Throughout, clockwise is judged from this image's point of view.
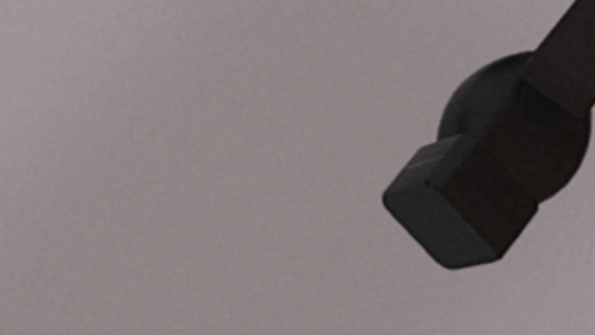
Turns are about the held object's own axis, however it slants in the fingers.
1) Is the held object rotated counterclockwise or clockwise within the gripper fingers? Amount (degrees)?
20° clockwise
